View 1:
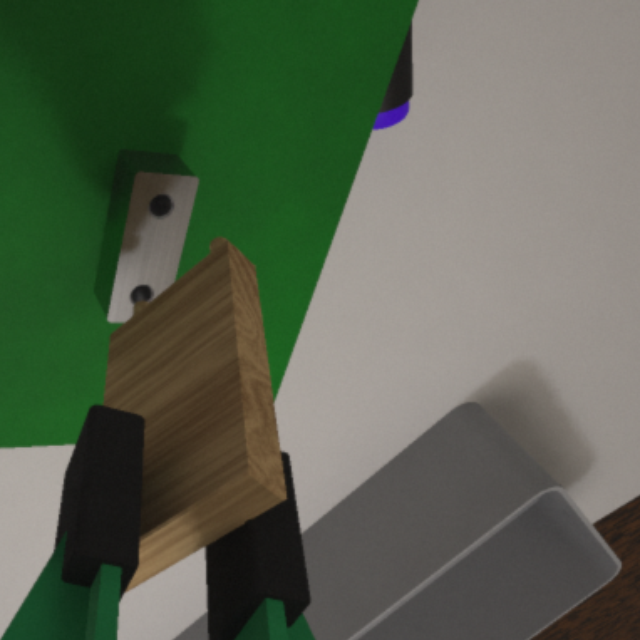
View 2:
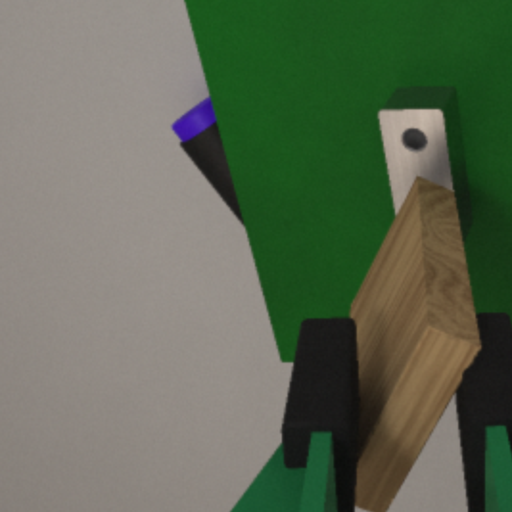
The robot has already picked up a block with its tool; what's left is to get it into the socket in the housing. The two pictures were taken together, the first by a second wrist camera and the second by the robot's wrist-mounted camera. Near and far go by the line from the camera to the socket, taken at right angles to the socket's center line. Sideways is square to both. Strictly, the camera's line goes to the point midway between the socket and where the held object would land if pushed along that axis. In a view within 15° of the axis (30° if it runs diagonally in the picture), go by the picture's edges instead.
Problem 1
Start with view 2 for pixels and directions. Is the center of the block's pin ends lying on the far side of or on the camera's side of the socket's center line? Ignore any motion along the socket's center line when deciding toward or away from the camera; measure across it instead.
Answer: Far side
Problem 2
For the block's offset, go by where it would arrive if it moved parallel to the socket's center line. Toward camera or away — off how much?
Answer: 3 mm away from the camera.
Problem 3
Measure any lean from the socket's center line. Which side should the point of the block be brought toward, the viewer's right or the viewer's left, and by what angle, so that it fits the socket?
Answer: The viewer's right, 12°
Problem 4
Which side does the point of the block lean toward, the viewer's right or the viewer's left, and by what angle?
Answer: The viewer's left, 12°
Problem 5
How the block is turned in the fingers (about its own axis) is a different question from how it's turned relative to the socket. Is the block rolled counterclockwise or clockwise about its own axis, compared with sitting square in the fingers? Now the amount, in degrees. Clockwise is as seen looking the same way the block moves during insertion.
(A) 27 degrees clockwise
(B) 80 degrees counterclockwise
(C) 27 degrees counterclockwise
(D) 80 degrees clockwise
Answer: A
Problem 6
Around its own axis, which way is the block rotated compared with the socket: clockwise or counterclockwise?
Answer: Clockwise
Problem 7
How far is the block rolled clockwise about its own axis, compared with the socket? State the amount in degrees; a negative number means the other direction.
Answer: 32
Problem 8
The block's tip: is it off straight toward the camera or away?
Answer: Away, by 16°.
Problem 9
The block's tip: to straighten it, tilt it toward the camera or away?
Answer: Toward, by 16°.
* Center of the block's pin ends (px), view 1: (180, 276)
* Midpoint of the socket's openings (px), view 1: (151, 252)
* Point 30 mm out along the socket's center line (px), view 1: (196, 321)
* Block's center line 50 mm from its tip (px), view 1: (181, 442)
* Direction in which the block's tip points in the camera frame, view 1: [0.00, -0.67, 0.74]
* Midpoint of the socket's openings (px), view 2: (421, 184)
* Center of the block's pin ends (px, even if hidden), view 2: (400, 232)
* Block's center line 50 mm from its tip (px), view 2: (403, 354)
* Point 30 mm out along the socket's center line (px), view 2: (382, 255)
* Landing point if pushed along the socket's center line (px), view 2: (420, 195)
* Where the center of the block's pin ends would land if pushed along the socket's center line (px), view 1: (156, 241)
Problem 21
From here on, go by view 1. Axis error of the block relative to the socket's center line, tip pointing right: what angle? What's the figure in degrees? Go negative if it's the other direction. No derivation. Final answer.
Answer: 18
